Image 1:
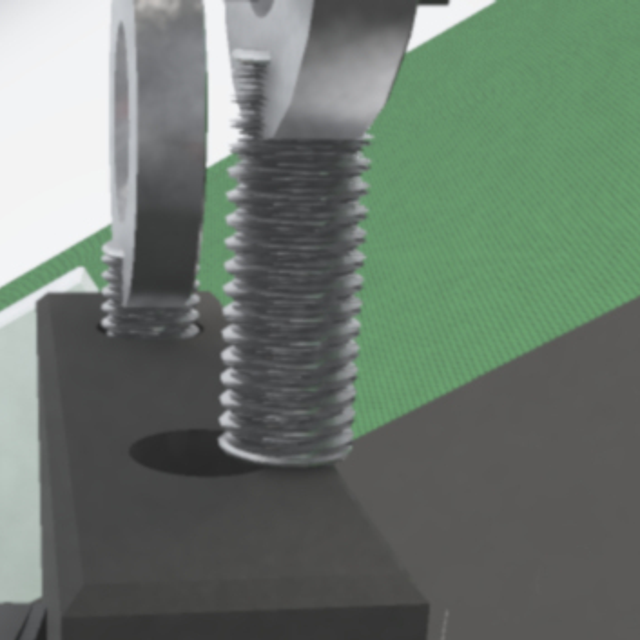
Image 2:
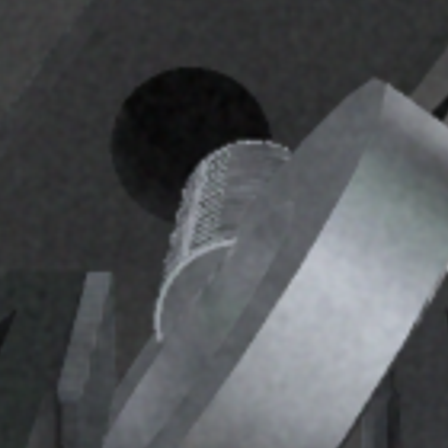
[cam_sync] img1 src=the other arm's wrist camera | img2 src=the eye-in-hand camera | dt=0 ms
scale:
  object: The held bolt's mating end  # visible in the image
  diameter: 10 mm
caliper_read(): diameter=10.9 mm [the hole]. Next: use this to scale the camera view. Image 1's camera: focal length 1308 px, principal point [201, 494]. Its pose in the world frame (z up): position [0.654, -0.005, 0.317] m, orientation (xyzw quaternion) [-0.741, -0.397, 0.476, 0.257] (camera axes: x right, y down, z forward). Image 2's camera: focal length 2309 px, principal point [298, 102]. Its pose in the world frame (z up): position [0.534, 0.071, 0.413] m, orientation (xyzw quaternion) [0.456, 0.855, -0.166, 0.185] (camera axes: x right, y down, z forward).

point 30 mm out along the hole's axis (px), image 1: [214, 12]
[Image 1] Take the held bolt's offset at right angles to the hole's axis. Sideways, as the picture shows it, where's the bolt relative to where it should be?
Too far right
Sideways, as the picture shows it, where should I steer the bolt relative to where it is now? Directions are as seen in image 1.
Further left
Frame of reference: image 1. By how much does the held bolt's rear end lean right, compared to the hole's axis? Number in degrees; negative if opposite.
0
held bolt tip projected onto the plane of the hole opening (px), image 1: [285, 453]
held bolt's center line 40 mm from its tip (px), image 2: [232, 393]
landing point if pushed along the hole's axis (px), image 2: [254, 207]
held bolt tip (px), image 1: [285, 449]
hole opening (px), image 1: [203, 451]
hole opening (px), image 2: [191, 146]
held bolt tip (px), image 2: [254, 209]
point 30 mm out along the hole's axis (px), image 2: [161, 259]
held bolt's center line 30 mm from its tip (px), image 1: [306, 8]
